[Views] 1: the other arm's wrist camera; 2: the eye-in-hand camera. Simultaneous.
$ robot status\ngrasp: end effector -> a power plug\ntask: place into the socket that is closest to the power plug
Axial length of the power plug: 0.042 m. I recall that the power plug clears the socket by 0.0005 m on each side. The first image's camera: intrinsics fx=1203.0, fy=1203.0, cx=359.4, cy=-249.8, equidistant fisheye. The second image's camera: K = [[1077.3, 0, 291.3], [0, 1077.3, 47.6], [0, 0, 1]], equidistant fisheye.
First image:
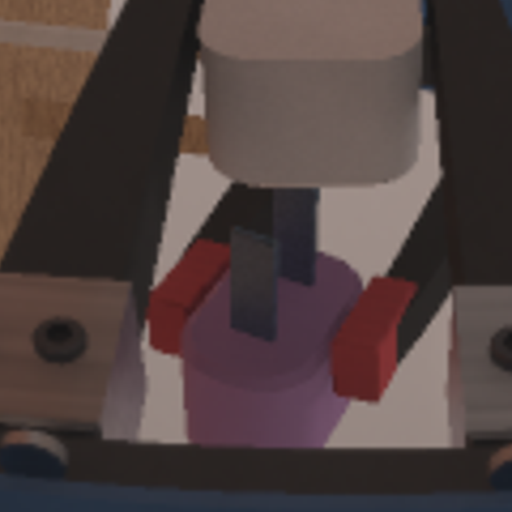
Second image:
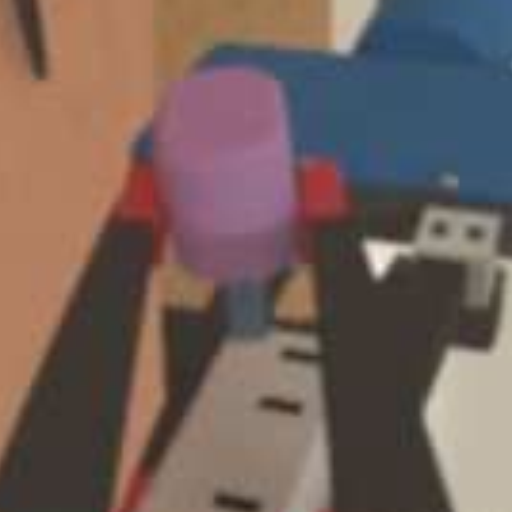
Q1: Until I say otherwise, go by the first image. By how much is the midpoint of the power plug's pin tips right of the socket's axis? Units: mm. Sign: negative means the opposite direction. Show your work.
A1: Tip at [275, 207], socket at [337, 129]
Gap along the axis ≈ 10.5 mm
Pushed straight in, it lands at [272, 145]
Its miss has a component of 65.6 px left
Scale that way ≈ 7.81 px/mm
Offset = 65.6 / 7.81 = 8.4 mm
So: -8.4

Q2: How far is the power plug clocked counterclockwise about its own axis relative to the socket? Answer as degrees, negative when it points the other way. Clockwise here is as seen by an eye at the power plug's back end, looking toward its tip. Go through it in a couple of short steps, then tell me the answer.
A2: Across its tip, its midline runs from [254, 200] to [297, 214]
Matched to the socket, that would run from [251, 205] to [299, 208]
So it's rolled about 23° counterclockwise
So: 23
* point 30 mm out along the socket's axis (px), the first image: [339, 292]
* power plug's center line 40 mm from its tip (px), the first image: [274, 402]
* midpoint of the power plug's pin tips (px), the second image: [249, 316]
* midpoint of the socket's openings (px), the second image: [291, 380]
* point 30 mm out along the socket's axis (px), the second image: [281, 249]
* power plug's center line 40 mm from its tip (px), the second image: [220, 119]
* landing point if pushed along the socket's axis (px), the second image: [254, 359]

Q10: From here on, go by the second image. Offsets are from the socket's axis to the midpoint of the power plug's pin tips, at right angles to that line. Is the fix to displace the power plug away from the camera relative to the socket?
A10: No

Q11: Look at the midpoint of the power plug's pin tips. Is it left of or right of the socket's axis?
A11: left

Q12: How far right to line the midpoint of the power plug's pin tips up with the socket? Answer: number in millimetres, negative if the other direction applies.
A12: 6.3
